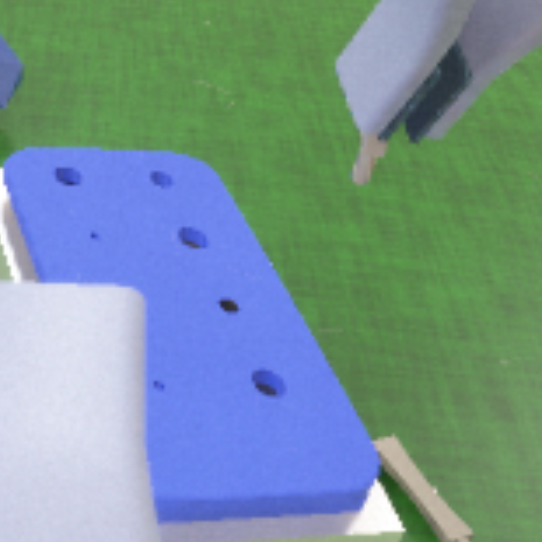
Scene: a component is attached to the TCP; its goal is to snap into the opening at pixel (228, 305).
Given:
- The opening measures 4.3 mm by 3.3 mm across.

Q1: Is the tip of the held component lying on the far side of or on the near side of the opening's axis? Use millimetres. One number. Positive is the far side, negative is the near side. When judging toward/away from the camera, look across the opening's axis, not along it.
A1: -1

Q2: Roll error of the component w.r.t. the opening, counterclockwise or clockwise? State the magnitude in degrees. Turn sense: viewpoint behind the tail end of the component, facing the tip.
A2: Unclear from this view: probably between 39° clockwise and 32° counterclockwise. I'd look again from closer, or from another side.

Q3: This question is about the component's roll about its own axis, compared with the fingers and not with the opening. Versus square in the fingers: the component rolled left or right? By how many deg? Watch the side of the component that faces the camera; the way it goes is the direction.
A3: Unclear from this view: somewhere between 44° left and 26° right. A closer look or another angle would help.

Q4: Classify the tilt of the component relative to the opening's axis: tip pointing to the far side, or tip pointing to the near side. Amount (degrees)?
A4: Unclear from this view: probably between 18° to the near side and 18° to the far side. I'd look again from closer, or from another side.

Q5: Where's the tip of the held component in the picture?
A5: (359, 180)

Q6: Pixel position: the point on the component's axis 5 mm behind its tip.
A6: (367, 155)

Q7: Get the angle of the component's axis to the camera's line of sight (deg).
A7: 61°

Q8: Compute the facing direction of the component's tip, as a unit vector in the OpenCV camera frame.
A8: [-0.15, 0.67, 0.72]

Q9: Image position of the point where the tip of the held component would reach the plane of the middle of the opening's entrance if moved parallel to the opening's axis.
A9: (304, 335)

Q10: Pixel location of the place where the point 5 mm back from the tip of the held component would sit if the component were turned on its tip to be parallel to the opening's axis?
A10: (367, 154)
